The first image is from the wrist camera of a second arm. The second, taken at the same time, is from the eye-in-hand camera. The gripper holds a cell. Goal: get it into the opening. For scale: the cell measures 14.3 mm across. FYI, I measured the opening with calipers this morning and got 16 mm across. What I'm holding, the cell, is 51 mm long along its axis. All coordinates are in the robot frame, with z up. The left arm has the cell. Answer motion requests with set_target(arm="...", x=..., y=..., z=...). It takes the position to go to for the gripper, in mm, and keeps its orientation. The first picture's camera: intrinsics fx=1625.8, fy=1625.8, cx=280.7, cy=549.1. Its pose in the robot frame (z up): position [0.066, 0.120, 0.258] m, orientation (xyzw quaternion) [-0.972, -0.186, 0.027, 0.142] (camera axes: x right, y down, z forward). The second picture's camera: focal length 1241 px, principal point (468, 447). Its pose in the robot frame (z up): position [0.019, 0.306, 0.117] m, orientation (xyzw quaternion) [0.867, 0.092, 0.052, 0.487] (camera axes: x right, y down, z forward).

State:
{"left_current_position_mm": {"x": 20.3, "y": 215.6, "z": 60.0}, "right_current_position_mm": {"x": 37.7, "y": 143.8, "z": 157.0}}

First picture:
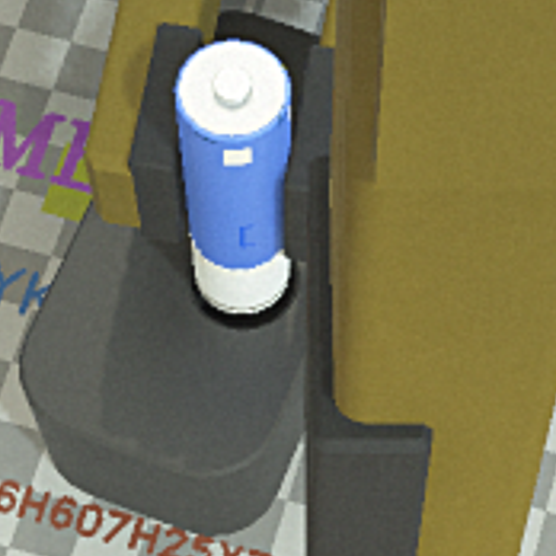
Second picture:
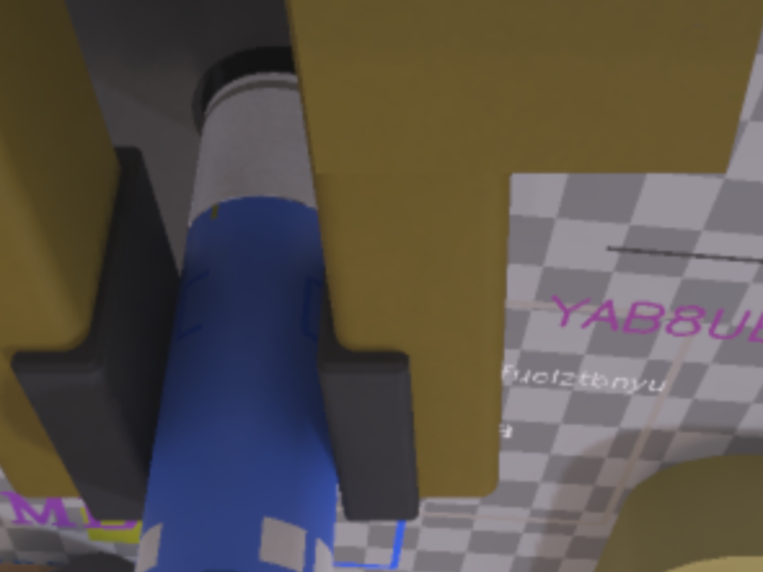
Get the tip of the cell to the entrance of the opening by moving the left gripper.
set_target(arm="left", x=20.5, y=215.4, z=58.5)
